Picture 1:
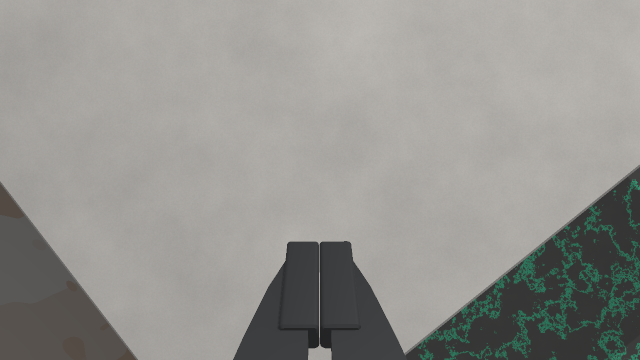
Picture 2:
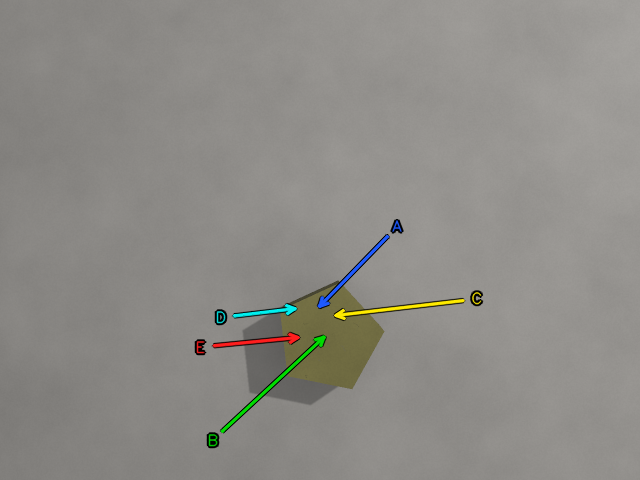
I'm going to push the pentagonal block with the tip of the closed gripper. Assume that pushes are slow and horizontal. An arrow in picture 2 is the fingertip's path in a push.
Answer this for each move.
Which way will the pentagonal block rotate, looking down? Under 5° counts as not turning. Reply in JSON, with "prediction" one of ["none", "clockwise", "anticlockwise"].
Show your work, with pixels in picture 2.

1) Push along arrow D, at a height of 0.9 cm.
Center of mass: (328, 334)
Path: (234, 315) to (294, 308)
Looking along the push, its line passes 1.5 cm left of the center of mass.
Pushing on the left turns it clockwise.
Answer: {"prediction": "clockwise"}
